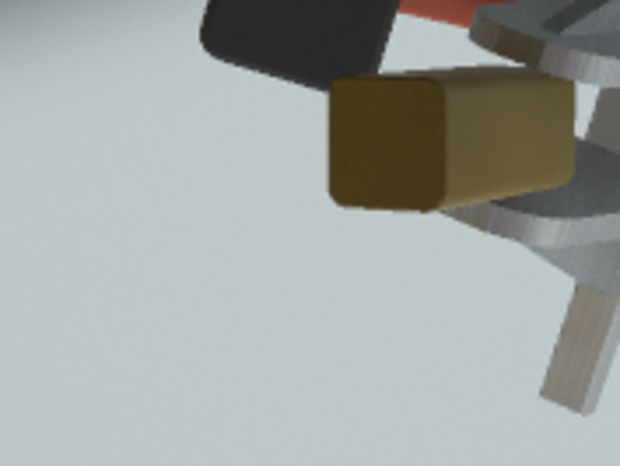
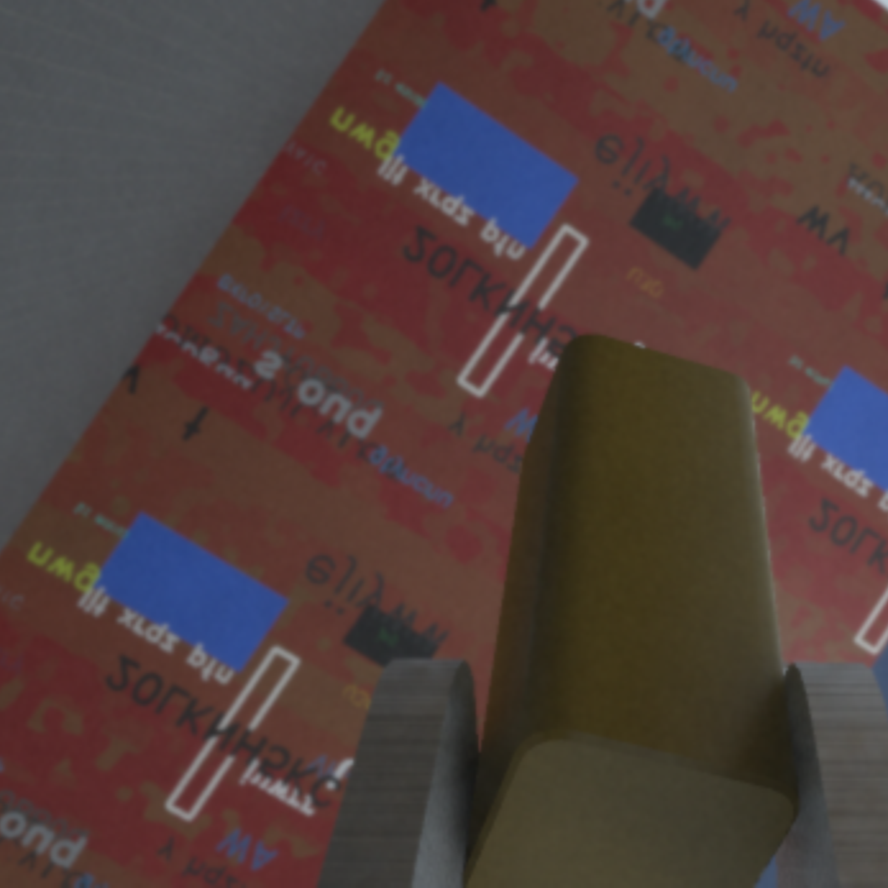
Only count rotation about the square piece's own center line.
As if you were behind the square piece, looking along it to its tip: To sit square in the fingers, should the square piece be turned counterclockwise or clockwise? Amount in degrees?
18° counterclockwise
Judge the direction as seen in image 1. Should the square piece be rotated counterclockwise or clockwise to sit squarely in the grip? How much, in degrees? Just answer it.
18° clockwise
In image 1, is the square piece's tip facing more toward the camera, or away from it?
toward
